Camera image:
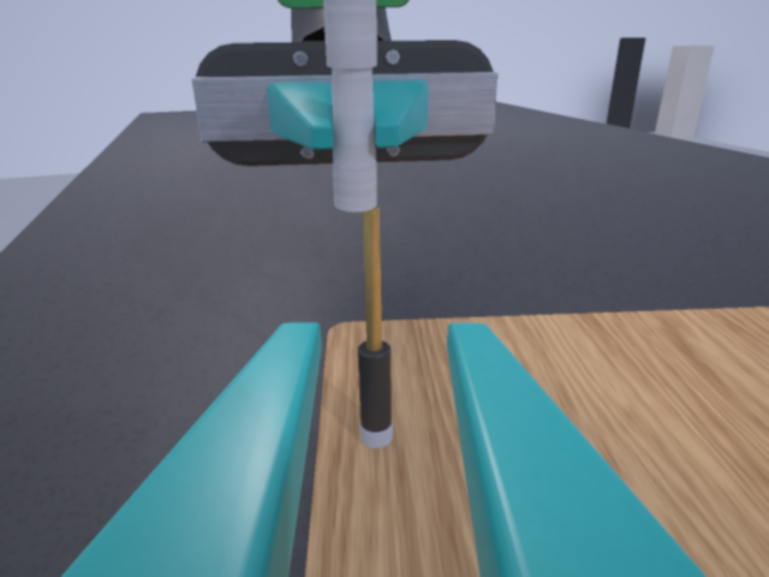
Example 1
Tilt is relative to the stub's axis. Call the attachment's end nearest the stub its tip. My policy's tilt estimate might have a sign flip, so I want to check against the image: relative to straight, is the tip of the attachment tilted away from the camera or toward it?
The tip is tilted away from the camera.
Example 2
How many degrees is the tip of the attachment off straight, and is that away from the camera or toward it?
5°, away from the camera
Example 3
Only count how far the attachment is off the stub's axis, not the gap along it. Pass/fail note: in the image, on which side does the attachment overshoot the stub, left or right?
Left
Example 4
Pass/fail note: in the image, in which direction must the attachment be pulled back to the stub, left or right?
Right
